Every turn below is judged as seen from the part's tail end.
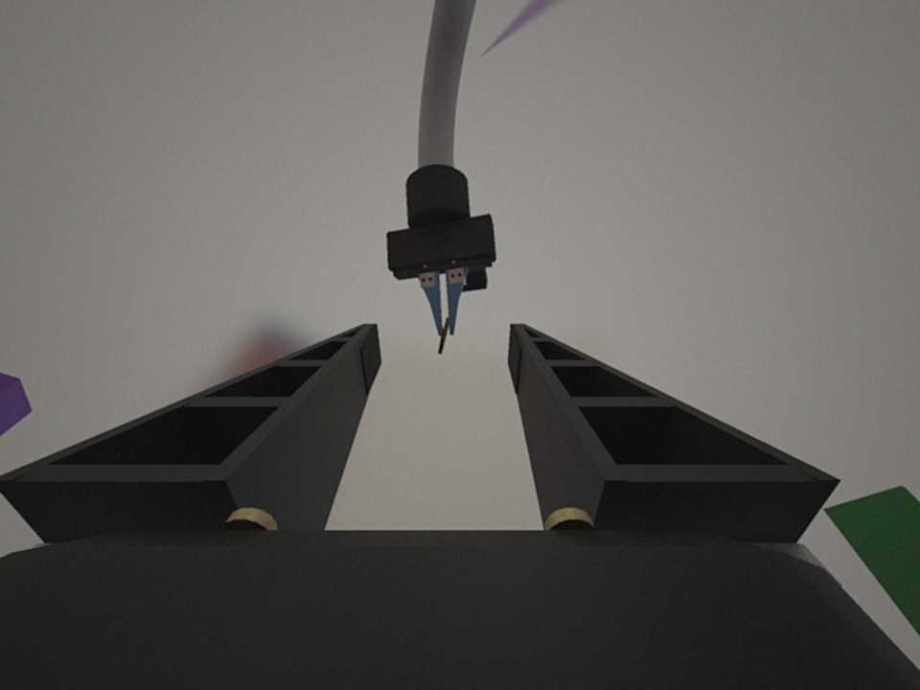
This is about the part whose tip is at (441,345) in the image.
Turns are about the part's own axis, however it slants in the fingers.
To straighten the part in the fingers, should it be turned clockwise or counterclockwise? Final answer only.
clockwise

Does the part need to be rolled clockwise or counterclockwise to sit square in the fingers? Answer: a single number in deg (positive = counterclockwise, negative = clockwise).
-21
